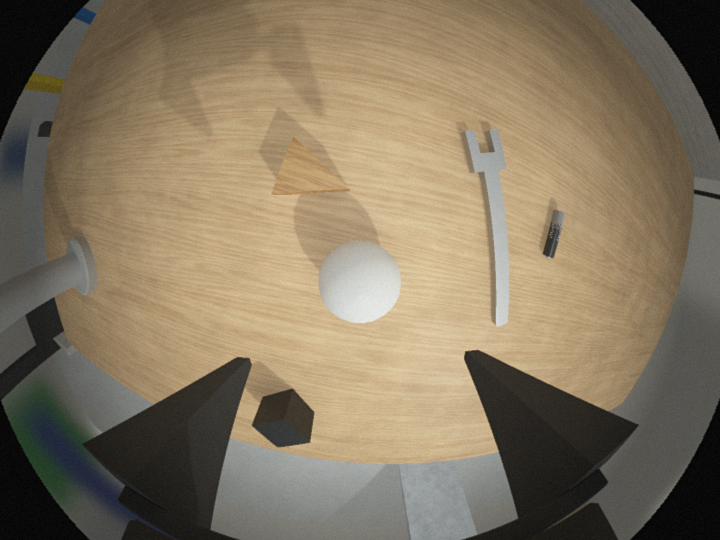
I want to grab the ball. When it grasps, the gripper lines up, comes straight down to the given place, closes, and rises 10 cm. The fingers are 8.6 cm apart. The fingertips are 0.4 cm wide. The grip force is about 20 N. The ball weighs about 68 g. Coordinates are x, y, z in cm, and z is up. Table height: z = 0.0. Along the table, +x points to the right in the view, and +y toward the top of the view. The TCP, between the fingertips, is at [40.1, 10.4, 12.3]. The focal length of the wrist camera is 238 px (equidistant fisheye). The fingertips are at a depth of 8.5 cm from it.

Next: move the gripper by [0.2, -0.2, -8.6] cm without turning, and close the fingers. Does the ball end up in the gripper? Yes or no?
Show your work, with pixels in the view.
Open fingertips: [298, 288] and [417, 285]
Their height above the table: 3.7 cm
Way in: clear.
The fingers overlap it by 2.3 cm from their tips.
Width at the pads: 5.7 cm
Once gripped, the pads press on it about 10° from head-on.
Weight: about 68 g
Center of mass: [359, 281], 0.2 cm horizontally from the middle of where it's gripped
The pads can hold that.
Answer: Yes
